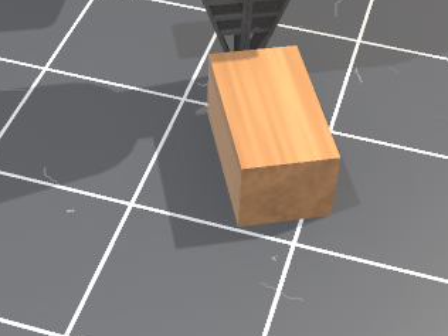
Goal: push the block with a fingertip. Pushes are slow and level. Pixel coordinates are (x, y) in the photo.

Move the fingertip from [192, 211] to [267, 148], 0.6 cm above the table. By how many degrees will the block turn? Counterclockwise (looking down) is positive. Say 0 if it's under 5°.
19
